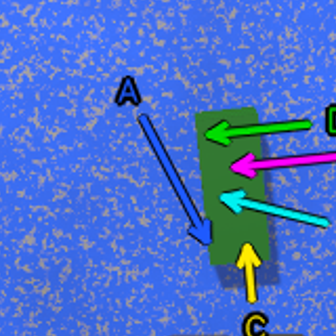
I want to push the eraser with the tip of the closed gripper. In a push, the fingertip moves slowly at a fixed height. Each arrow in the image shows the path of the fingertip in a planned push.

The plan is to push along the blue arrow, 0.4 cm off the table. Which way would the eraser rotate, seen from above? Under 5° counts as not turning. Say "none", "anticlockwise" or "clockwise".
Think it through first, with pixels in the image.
The push goes from (142, 117) to (207, 240).
In the image, it goes mostly down.
The center of mass is at (232, 186).
The push's line passes left of the center of mass.
Pushing down, left of the center of mass, turns it counterclockwise.
Answer: anticlockwise
